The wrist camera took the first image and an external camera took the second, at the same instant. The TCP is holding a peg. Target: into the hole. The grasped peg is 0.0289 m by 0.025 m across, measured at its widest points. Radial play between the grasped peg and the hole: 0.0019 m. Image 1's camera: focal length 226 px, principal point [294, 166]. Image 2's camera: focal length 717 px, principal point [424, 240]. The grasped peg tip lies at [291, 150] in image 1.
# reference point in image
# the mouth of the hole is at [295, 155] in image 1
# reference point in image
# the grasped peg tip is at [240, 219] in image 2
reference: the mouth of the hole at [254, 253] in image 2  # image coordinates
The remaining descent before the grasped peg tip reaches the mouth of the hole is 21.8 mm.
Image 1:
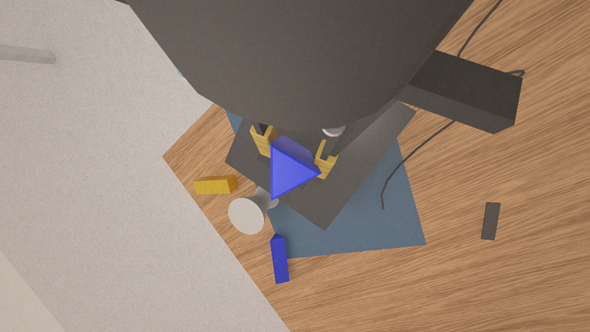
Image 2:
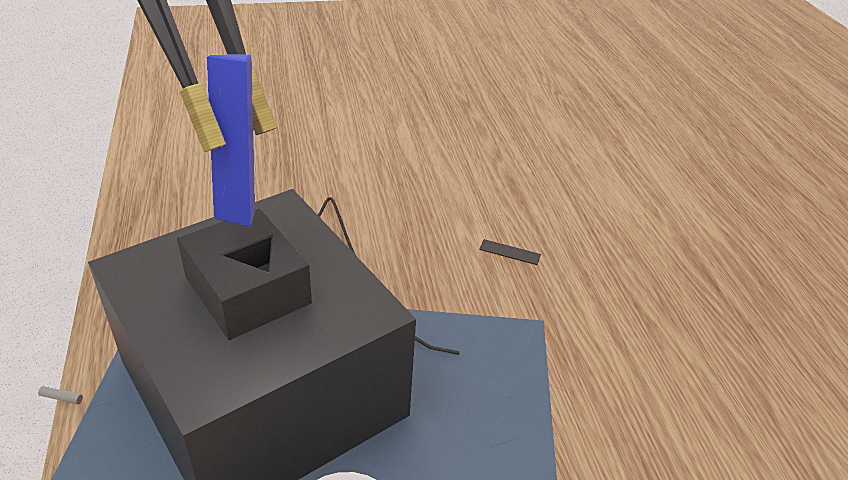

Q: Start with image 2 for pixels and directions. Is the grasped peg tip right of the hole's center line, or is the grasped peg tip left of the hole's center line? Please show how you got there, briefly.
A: Leading end at [240, 219], hole at [254, 253]
Gap along the axis ≈ 21.8 mm
Pushed straight in, it lands at [243, 244]
Its miss has a component of 9.3 px left
Scale that way ≈ 1.53 px/mm
Offset = 9.3 / 1.53 = 6.1 mm
Answer: left
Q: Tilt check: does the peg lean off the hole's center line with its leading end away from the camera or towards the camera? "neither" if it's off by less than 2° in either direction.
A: towards
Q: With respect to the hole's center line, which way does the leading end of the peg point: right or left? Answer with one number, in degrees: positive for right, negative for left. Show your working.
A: Leading end at [240, 219]
50 mm back along its center line: [237, 145]
If it were straight, that would be at [230, 156]
The difference has a component of 8.6 px right
At about 1.66 px/mm, that's 8.6 / 1.66 = 5.2 mm
Its rear end leans asin(5.2 / 50) = 6° that way, so its leading end points left
Answer: -6
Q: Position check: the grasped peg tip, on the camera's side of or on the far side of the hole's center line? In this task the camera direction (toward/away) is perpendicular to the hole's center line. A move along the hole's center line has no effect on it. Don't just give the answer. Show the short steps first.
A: Image 2: leading end at [240, 219], hole at [254, 253]
Image 1: leading end at [291, 150], hole at [295, 155]
Let g be the gap along the axis, d the offset away from image 2's camera, and s the offset to the right in image 2
s ≈ -6.1 mm
In image 2 it looks 23.1 mm out along the axis: 0.75 g + 0.66 d + 0.01 s = 23.1
In image 1 it looks -0.5 mm out along the axis: 0.4 g - 0.91 d - 0.01 s = -0.5
Solving: g = 21.9 mm, d = 10.2 mm
Answer: far side
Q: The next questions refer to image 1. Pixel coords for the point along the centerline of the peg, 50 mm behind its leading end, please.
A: [290, 157]
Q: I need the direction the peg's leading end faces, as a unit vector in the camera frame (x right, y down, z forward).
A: [0.01, -0.17, 0.98]
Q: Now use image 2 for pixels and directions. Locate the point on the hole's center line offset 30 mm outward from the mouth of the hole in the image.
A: [249, 218]
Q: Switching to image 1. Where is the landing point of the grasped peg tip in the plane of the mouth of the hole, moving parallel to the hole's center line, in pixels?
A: [299, 145]
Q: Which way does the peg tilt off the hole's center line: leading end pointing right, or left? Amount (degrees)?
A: left, 18°
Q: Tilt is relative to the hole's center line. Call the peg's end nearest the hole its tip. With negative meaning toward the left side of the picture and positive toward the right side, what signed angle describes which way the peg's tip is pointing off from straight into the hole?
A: -18°
